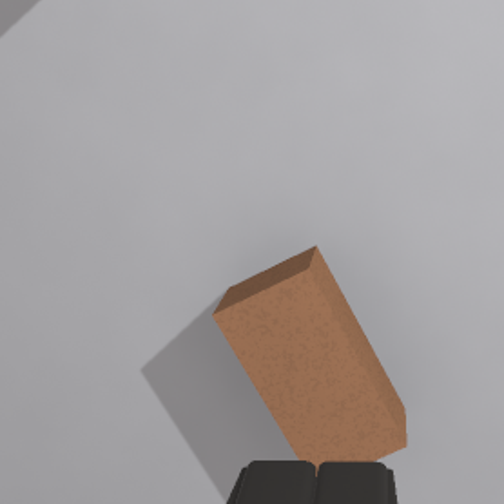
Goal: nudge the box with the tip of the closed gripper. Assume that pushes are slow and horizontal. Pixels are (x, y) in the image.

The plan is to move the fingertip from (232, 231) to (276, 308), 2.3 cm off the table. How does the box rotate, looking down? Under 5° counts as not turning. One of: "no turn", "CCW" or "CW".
no turn
